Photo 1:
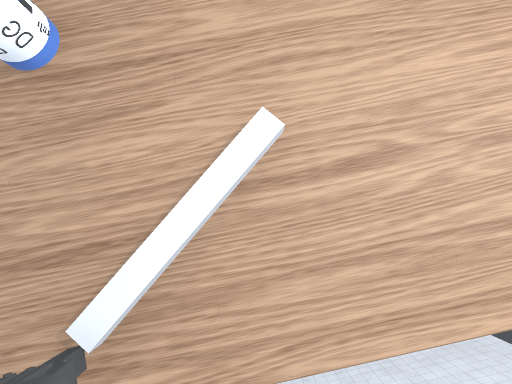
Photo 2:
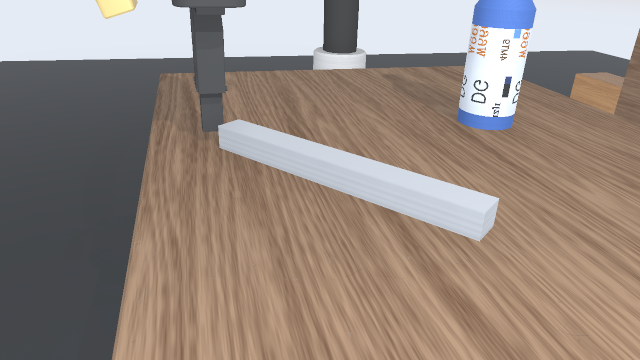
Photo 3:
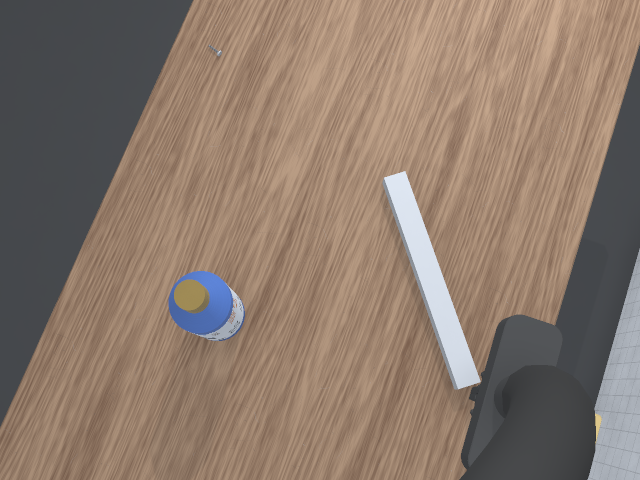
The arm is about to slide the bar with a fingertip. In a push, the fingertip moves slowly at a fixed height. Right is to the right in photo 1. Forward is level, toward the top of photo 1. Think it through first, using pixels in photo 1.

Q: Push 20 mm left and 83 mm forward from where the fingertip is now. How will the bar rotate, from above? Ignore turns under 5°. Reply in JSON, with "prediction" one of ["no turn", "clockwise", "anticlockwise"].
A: Center of mass: (183, 223)
Path: (77, 358) to (61, 257)
Looking along the push, its line passes 109 mm left of the center of mass.
Pushing on the left turns it clockwise.
Answer: {"prediction": "clockwise"}
